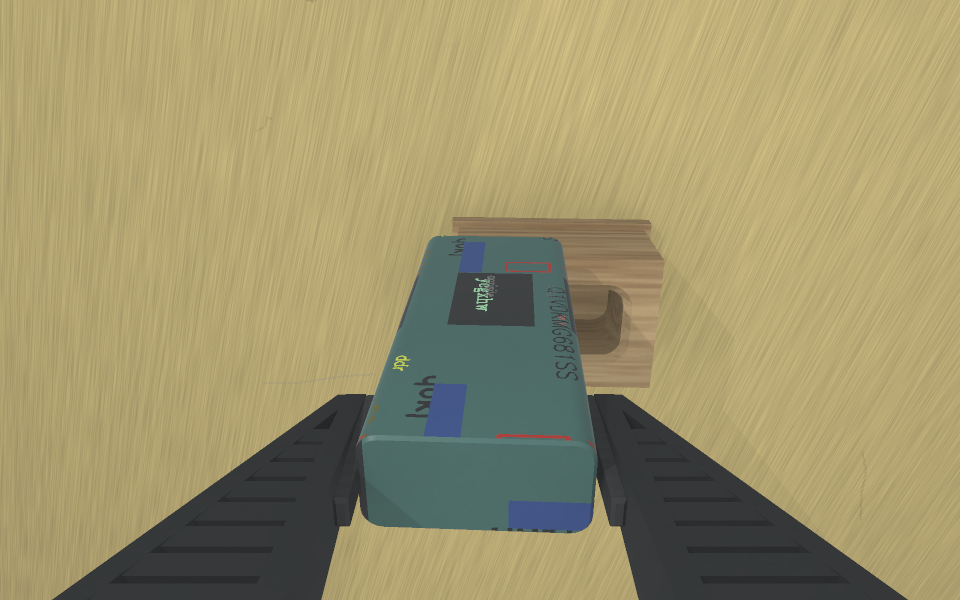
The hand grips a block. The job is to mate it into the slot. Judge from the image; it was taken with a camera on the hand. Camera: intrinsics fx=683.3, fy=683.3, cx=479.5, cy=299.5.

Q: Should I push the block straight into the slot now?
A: No. Shift the block 14 mm to the right and 21 mm away from the viewer. Then guide it straight in.
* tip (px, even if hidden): [494, 266]
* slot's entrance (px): [555, 324]
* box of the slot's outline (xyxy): [487, 290, 626, 358]
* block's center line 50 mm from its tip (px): [485, 370]
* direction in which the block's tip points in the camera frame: [0.05, -0.42, 0.91]
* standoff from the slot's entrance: 8 mm
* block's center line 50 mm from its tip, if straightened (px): [493, 361]
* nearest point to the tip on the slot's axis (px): [557, 338]
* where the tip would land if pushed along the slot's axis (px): [494, 255]
